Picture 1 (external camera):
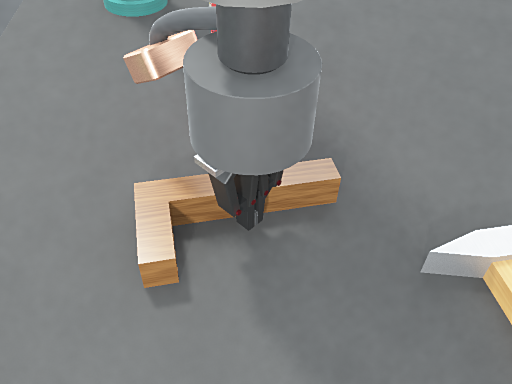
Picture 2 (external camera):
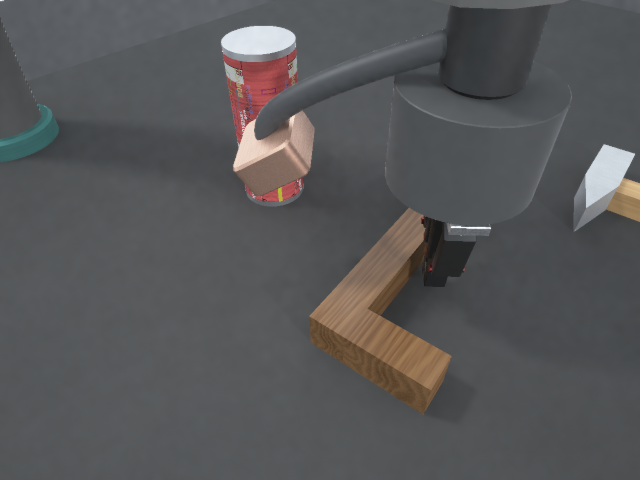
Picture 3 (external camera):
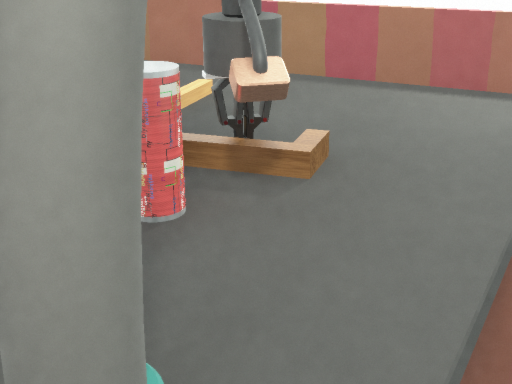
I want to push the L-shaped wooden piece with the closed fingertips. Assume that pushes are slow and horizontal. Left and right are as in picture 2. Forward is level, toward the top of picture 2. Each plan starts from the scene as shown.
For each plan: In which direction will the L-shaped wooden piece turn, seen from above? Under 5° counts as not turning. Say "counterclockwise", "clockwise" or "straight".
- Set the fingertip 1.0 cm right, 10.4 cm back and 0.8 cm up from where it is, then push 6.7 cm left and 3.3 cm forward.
clockwise
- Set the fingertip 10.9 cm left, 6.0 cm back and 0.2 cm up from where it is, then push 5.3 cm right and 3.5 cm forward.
straight
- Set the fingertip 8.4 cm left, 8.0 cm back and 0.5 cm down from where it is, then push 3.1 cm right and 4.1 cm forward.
straight
